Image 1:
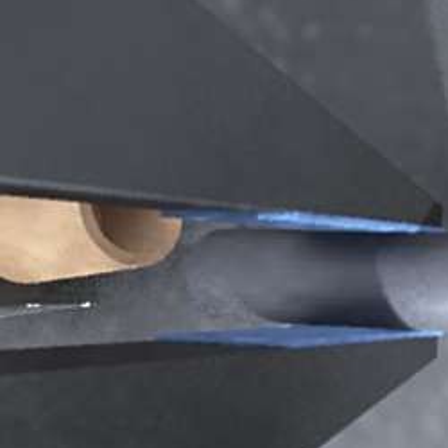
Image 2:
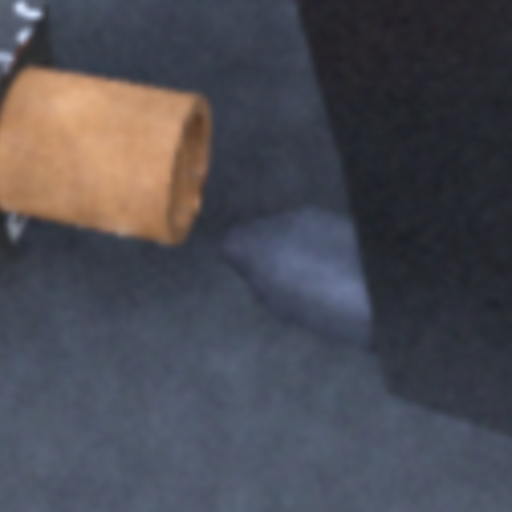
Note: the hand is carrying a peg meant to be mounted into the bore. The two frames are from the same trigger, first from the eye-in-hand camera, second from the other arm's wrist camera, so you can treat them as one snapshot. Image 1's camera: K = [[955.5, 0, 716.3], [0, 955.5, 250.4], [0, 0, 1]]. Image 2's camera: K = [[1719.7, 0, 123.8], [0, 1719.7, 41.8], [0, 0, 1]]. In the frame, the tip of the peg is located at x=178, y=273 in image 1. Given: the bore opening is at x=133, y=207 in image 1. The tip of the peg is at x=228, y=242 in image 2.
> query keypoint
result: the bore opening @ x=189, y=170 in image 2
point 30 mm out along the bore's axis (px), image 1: x=340, y=172
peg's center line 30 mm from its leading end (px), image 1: x=397, y=280
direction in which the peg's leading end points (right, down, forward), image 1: [-0.96, -0.02, 0.27]
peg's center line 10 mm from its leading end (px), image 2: x=330, y=274
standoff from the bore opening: 6.4 mm
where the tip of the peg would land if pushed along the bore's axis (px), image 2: x=162, y=229
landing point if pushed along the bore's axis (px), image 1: x=135, y=279

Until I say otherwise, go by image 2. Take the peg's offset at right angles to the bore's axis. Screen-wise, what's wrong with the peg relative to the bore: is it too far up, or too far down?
It's too far down on the screen.

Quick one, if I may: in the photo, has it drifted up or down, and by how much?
Down, 6.0 mm

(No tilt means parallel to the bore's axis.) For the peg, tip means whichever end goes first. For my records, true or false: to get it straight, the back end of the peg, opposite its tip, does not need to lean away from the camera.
False

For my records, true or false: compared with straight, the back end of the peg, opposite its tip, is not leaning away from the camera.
True

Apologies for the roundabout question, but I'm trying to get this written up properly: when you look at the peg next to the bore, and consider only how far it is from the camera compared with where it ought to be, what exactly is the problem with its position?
It's too close to the camera

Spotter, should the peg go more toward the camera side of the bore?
No

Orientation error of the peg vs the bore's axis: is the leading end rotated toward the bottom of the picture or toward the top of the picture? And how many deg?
up, 6°

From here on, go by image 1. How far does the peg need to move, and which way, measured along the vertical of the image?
8.7 mm toward the top

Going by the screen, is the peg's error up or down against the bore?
The error is down on the screen.
